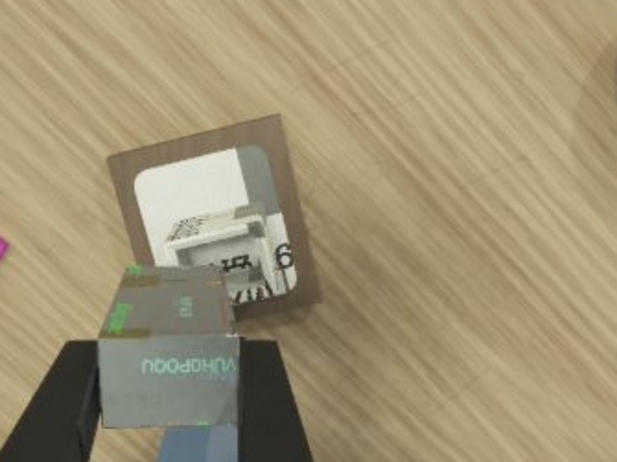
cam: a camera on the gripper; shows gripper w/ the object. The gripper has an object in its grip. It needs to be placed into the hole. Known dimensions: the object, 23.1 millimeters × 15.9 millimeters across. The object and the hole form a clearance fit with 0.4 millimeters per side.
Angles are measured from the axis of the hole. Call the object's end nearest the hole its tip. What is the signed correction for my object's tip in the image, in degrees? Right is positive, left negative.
5°

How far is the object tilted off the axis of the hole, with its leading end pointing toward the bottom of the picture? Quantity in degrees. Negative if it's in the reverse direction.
4

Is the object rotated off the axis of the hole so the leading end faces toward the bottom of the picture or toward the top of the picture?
Down

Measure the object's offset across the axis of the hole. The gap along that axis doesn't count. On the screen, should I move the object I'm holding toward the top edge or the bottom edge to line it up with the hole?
bottom

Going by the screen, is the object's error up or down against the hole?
The error is up on the screen.

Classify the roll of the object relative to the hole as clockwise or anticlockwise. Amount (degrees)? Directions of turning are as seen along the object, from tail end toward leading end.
Clockwise, 14°

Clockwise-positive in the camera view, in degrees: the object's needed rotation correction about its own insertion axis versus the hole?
-14°

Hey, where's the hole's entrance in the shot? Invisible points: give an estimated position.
(220, 269)

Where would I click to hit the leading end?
(175, 297)

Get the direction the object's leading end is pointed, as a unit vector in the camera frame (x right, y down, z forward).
[-0.08, -0.24, 0.97]

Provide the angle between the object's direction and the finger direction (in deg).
20°

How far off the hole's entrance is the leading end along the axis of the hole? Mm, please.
Hard to tell when looking along the axis: about 41 to 68 mm. A side view would help.

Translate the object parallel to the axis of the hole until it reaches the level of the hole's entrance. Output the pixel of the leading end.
(190, 257)

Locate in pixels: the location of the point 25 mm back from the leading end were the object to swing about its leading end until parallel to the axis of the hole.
(163, 327)

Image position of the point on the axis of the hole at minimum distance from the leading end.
(210, 311)
